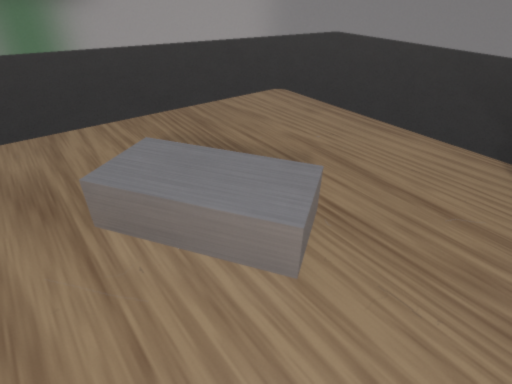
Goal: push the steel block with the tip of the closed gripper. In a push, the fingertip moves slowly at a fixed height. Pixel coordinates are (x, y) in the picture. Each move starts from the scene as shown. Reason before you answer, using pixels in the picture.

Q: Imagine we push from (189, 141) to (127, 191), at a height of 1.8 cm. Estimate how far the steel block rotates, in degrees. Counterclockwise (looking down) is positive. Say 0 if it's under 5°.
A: Center of mass: (209, 196)
Looking along the push, its line passes 4.3 cm right of the center of mass.
Pushing on the right turns it counterclockwise.
Answer: 35

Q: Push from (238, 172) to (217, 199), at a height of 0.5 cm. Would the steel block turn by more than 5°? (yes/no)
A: Center of mass: (209, 196)
Looking along the push, its line passes 0.1 cm right of the center of mass.
That leaves almost no lever to turn it.
Answer: no

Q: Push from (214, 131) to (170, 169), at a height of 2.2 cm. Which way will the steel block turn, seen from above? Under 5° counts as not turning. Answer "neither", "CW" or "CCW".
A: Center of mass: (209, 196)
Looking along the push, its line passes 3.0 cm right of the center of mass.
Pushing on the right turns it counterclockwise.
Answer: CCW
